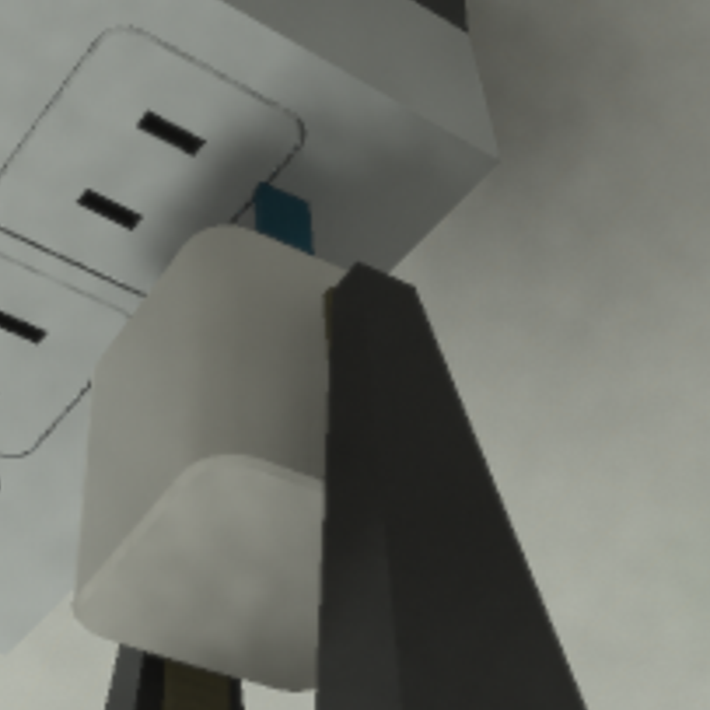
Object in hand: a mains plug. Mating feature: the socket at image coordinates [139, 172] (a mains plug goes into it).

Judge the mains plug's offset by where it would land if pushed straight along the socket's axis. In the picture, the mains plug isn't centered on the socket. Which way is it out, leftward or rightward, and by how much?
Rightward, 12.6 mm
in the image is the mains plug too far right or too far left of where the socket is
too far right
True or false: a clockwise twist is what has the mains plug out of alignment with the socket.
False
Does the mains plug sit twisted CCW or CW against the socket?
It sits twisted 4° CCW.
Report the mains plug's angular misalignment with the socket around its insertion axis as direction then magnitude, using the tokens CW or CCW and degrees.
CCW 4
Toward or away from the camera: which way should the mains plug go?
Toward the camera
